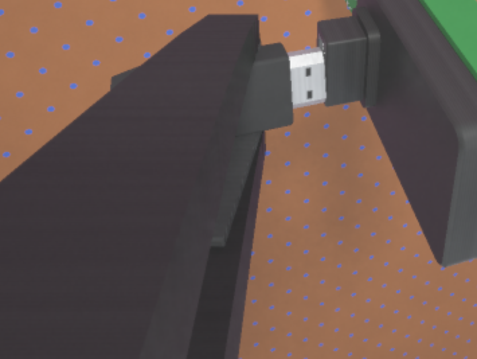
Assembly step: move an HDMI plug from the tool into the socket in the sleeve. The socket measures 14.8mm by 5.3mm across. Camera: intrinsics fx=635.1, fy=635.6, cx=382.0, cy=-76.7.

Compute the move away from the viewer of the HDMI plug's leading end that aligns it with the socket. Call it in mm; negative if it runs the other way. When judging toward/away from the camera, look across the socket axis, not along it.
2.1
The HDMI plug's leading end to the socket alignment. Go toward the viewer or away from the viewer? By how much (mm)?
2.1 mm away
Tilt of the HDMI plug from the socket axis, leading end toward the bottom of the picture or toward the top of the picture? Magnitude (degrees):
0.9° up
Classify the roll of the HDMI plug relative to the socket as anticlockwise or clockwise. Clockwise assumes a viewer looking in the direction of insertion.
Anticlockwise
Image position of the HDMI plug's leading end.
(323, 76)
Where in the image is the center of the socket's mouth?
(321, 64)
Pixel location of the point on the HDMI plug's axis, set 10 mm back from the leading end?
(284, 83)
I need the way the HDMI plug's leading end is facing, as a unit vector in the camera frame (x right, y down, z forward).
[0.94, -0.11, 0.33]
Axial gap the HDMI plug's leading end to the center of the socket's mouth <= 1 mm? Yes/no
Yes
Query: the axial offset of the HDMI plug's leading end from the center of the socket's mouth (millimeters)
0.2
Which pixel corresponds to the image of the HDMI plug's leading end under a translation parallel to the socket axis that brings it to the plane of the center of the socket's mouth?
(324, 76)
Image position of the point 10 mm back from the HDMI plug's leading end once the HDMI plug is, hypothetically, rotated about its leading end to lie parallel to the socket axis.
(283, 82)
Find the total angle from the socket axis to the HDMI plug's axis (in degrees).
0.9
